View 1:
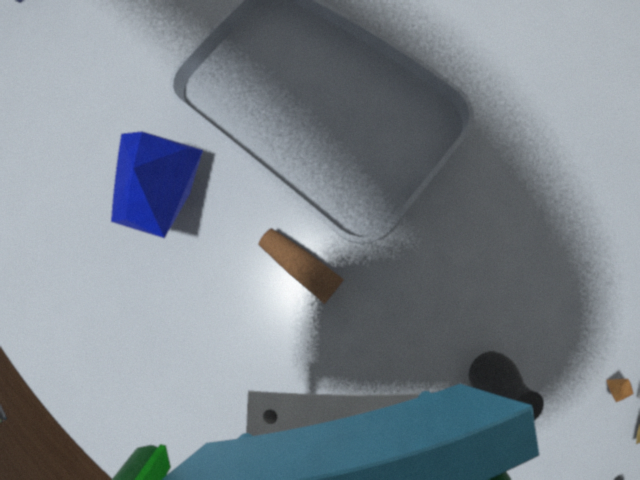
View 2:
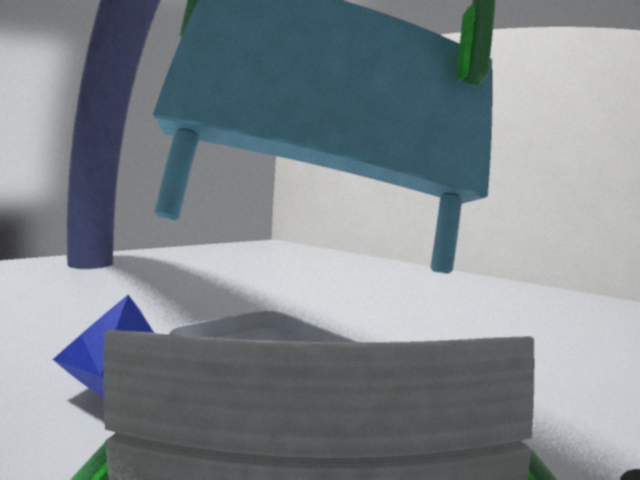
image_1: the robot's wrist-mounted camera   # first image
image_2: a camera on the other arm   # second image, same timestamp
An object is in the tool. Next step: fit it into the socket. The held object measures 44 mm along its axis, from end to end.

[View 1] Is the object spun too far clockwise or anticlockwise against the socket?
anticlockwise
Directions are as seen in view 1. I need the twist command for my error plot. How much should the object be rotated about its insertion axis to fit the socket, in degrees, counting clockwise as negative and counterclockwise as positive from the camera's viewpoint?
-14°
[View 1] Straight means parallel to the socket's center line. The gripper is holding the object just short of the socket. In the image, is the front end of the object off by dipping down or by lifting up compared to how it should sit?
up
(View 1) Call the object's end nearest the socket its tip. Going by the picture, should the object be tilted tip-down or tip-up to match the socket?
tip-down
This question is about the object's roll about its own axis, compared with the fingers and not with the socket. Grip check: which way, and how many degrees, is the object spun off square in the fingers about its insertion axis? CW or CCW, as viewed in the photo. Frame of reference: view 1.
CCW 15°
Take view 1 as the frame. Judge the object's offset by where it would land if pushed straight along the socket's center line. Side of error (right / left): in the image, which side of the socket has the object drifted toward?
Left
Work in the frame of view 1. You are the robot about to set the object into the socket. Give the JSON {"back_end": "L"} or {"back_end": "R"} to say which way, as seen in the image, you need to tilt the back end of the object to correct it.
{"back_end": "L"}
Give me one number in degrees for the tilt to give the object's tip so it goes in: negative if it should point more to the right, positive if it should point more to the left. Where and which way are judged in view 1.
-9°
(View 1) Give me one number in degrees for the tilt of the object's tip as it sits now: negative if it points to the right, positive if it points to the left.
+9°
